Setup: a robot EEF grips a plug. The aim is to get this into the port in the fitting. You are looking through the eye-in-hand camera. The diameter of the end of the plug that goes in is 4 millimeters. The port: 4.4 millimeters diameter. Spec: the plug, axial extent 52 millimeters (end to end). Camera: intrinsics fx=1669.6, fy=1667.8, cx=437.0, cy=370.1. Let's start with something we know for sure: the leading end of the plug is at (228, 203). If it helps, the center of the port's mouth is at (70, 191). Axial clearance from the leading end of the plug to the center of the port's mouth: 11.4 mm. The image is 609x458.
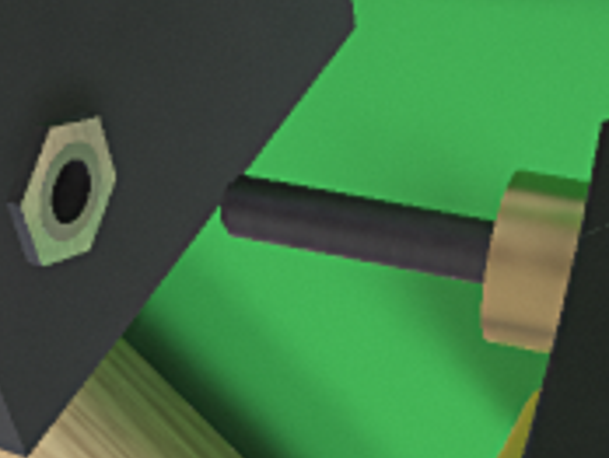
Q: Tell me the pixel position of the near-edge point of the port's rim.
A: (52, 186)
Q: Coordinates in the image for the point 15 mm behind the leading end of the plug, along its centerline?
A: (457, 246)
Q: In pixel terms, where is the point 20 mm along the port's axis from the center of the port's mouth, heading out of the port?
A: (342, 262)
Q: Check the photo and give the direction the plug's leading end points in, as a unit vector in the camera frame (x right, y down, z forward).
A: [-0.96, -0.20, 0.20]
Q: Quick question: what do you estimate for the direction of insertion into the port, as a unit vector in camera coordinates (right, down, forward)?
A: [-0.91, -0.26, 0.33]
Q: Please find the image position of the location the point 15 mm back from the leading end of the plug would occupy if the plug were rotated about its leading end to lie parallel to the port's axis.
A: (444, 259)
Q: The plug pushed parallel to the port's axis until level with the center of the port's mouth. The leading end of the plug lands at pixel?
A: (76, 164)
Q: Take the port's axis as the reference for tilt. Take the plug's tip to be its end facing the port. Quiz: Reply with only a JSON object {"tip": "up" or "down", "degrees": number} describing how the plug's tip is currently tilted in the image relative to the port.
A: {"tip": "down", "degrees": 4}
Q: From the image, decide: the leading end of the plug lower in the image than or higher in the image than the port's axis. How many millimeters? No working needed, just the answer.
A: 1.8 mm higher
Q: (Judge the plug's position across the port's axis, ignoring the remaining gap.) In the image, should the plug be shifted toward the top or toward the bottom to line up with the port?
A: Toward the bottom
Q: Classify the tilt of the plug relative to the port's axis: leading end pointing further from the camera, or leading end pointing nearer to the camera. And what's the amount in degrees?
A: 8 degrees nearer
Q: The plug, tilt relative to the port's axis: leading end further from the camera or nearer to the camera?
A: Nearer
